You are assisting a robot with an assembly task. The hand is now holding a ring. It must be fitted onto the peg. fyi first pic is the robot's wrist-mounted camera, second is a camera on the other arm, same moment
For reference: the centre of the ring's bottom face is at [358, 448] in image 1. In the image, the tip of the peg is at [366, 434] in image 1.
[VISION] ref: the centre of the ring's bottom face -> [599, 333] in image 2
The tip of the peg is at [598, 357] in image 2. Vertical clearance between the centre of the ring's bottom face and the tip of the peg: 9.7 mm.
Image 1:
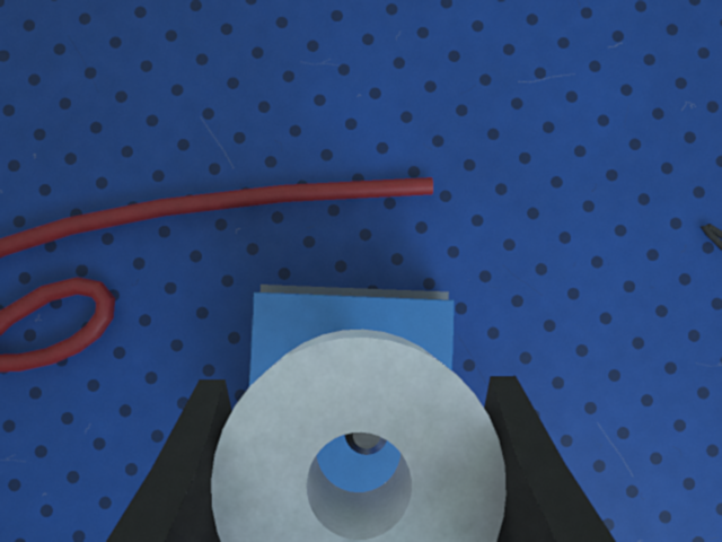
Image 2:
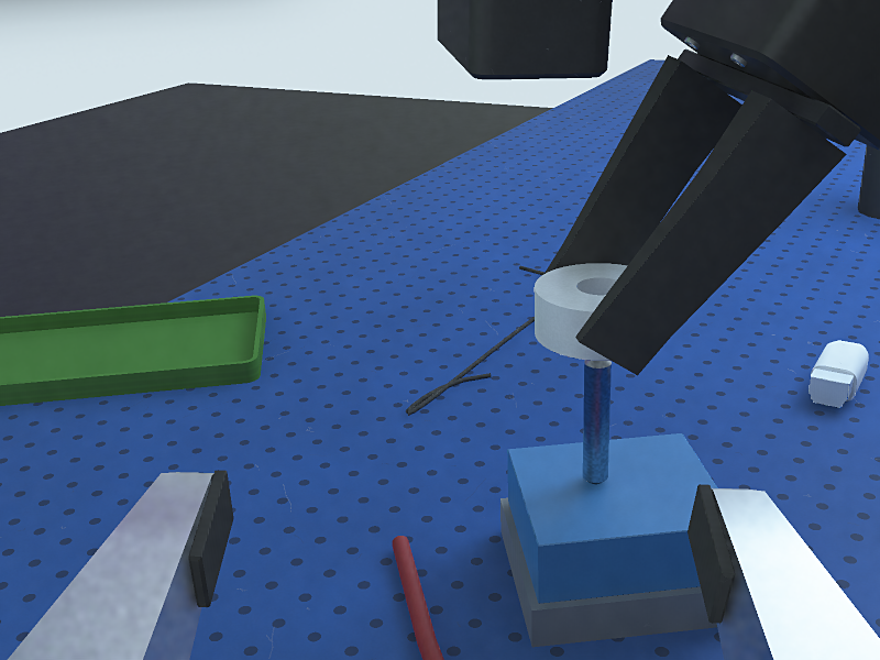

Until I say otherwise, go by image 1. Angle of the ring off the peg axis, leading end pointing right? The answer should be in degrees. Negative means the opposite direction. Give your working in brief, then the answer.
Leading end at [358, 448]
10 mm back along its center line: [358, 469]
If it were straight, that would be at [358, 469]
The difference has a component of 0.1 px right
At about 6.41 px/mm, that's 0.1 / 6.41 = 0.0 mm
Its tail end leans asin(0.0 / 10) = 0° that way
=> 0
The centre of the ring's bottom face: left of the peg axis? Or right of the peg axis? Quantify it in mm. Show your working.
Leading end at [358, 448], peg at [366, 434]
Gap along the axis ≈ 9.7 mm
Pushed straight on, it lands at [358, 433]
Its miss has a component of 8.2 px left
Scale that way ≈ 5.08 px/mm
Offset = 8.2 / 5.08 = 1.6 mm
=> 1.6 mm left
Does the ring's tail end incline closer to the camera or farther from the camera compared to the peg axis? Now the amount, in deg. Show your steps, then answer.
If it were straight, the ring would be seen about 17° from end-on
It's seen about 17° from end-on
Its tail end leans 17 - 17 = 0°
=> 0°
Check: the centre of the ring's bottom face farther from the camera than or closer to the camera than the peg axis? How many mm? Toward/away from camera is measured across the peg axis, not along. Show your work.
Image 1: leading end at [358, 448], peg at [366, 434]
Image 2: leading end at [599, 333], peg at [598, 357]
Let g be the gap along the axis, d the offset away from image 1's camera, and s the offset to the right in image 1
s ≈ -1.6 mm
In image 1 it looks 2.2 mm out along the axis: 0.27 g + 0.96 d + 0.03 s = 2.2
In image 2 it looks 8.0 mm out along the axis: 0.9 g + 0.14 d + 0.41 s = 8.0
Solving: g = 9.7 mm, d = -0.4 mm
=> 0.4 mm closer
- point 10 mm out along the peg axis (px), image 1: [367, 451]
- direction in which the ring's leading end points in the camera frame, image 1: [-0.01, 0.05, 1.00]
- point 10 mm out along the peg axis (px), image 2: [598, 330]
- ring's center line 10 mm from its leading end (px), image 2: [599, 304]
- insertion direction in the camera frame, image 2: [0.04, 0.91, 0.41]
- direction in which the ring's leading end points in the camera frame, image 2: [0.04, 0.91, 0.41]
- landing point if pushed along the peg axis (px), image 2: [598, 359]
